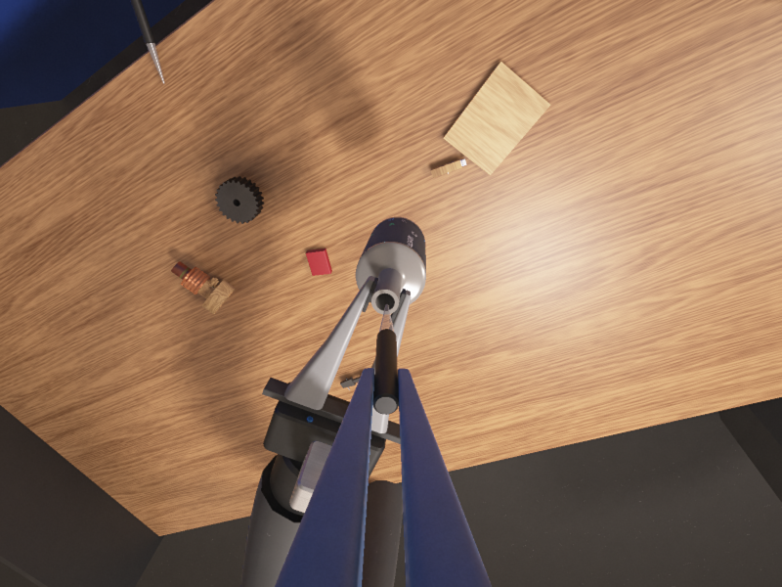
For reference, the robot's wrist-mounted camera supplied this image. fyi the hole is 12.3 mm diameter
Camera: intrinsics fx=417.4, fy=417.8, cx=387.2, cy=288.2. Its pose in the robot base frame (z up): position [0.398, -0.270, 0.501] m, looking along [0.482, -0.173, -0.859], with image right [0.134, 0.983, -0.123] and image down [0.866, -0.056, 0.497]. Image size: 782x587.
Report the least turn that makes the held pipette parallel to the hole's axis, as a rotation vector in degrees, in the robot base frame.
[4, -1, 1]
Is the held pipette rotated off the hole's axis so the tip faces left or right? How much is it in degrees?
Left, 4 degrees
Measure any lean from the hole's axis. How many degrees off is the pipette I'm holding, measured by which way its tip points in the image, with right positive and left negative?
-4°
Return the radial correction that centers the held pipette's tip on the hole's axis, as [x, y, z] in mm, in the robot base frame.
[0.1, -1.6, 0.1]
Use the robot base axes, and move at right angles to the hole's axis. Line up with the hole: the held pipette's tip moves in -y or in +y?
-y
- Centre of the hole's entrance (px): (385, 302)
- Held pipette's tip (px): (386, 305)
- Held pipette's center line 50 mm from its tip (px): (386, 346)
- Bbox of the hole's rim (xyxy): [375, 293, 394, 311]
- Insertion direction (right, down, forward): [0.08, -0.37, 0.93]
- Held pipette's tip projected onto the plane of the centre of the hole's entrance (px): (387, 301)
